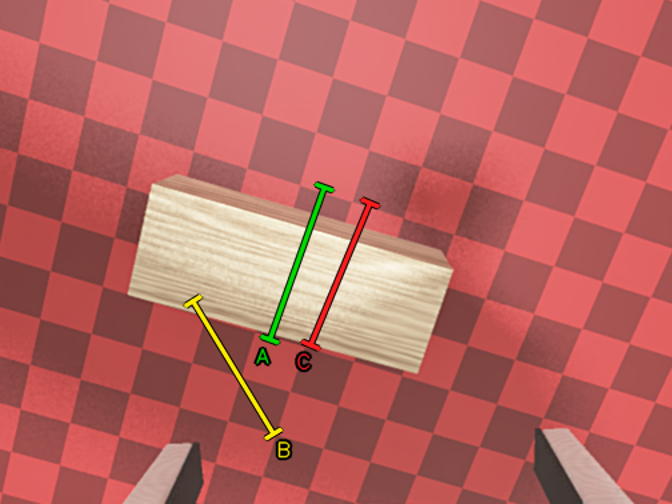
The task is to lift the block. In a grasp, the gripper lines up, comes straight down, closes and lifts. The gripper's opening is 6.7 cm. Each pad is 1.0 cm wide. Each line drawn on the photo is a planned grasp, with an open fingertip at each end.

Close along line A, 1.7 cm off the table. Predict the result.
It's held firmly, and lifts cleanly.
